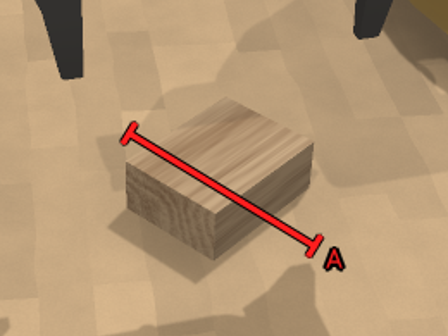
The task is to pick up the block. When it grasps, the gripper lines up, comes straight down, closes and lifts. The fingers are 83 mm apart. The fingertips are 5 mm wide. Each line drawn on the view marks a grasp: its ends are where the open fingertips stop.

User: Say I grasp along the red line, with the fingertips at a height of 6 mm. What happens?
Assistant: It's held firmly, and lifts cleanly.
